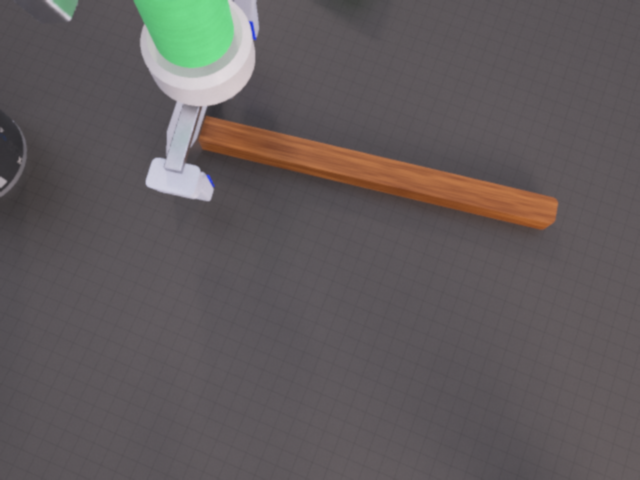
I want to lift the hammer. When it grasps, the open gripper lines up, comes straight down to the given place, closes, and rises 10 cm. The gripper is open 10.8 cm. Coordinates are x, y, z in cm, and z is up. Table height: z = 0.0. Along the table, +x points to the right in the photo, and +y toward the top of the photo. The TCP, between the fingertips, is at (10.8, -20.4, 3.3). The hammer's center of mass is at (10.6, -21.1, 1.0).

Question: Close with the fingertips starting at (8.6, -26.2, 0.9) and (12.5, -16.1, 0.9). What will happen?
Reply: It's held firmly, and lifts cleanly.
